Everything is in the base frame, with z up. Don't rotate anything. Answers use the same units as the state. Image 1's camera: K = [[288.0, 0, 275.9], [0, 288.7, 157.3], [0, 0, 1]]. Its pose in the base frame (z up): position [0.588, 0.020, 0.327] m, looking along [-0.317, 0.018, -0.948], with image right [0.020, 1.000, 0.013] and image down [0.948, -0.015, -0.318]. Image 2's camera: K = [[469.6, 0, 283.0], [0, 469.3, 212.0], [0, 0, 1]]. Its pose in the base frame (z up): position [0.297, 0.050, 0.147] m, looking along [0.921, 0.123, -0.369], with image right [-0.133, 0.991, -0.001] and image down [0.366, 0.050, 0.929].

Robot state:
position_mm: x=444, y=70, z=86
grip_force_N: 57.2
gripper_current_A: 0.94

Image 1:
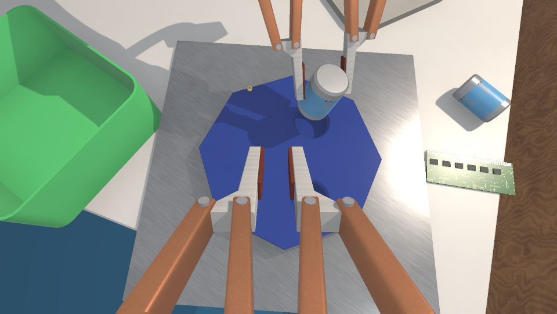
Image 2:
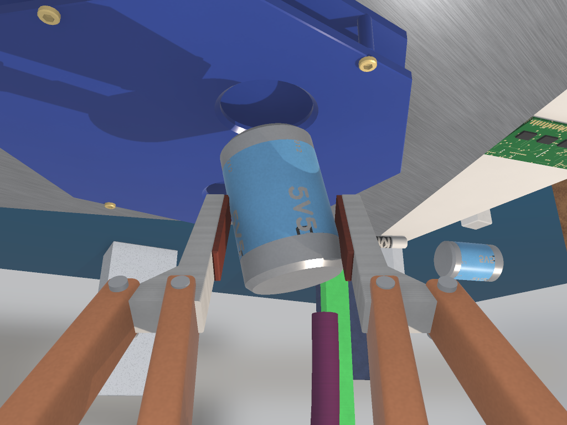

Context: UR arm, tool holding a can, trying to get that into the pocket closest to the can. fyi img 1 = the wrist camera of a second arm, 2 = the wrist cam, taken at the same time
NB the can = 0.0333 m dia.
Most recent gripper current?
0.94 A
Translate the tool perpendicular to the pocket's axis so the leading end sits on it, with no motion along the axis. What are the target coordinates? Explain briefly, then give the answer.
Now at x=444, y=70, z=86
Move by x=8, y=1, z=0
x: 444 + 8 = 452
y: 70 + 1 = 71
z: 86 + 0 = 86
So: x=452, y=71, z=86
